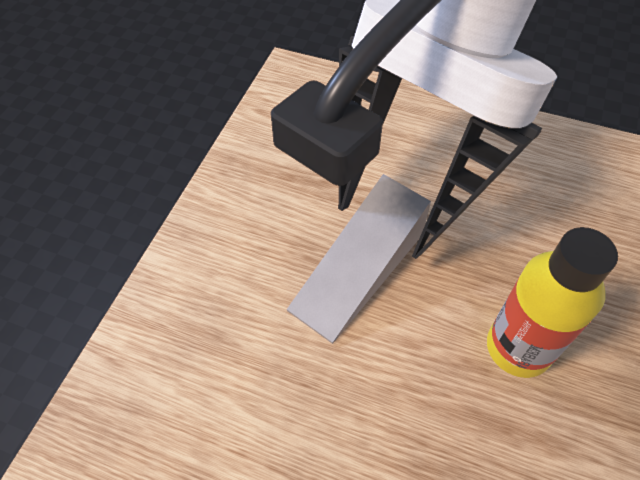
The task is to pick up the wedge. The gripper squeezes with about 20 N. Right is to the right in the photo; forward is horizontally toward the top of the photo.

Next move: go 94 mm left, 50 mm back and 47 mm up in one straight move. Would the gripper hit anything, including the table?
No.
